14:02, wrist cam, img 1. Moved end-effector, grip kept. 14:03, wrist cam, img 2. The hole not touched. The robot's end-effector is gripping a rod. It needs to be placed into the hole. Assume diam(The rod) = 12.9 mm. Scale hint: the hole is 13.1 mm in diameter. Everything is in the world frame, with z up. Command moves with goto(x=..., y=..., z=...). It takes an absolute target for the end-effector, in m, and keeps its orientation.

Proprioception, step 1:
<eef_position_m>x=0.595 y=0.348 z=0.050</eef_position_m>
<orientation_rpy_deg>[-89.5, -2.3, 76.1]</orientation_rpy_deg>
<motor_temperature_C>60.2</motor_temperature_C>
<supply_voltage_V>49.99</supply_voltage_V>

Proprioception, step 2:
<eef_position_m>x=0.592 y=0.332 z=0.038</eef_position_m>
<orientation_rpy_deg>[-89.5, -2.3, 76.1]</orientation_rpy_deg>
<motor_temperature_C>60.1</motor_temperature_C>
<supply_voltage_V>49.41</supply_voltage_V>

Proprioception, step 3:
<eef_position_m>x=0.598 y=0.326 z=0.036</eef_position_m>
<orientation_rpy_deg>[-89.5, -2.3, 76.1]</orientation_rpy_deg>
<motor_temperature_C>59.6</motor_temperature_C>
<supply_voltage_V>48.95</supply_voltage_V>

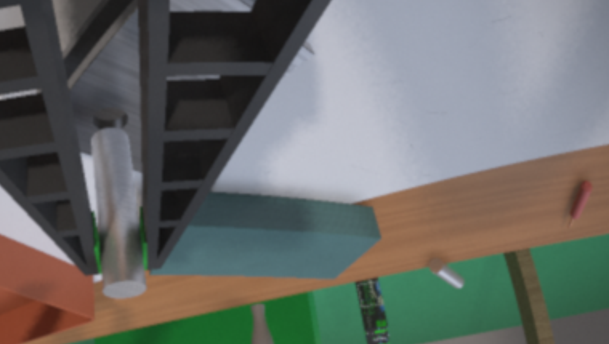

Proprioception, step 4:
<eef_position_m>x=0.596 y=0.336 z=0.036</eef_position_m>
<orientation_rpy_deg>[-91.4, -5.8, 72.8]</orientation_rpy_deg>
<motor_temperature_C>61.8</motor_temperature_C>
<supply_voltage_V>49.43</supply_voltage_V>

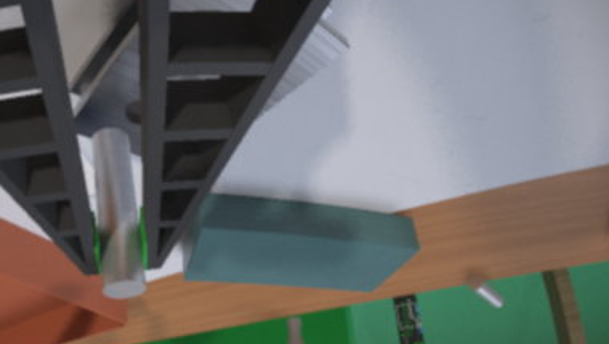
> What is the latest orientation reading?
[-91.4, -5.8, 72.8]
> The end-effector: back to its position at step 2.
goto(x=0.592, y=0.332, z=0.038)
